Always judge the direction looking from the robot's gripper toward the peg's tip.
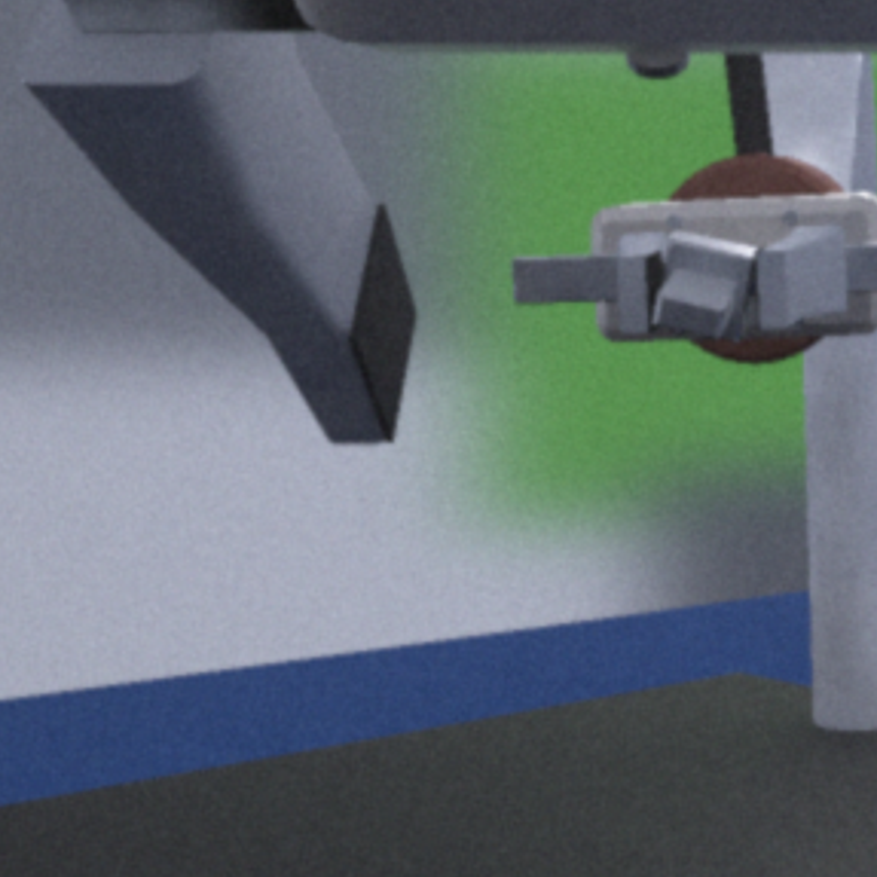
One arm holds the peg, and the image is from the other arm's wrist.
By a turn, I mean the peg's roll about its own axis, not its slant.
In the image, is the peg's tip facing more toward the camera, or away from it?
toward
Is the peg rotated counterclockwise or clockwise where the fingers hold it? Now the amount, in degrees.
counterclockwise, 15°
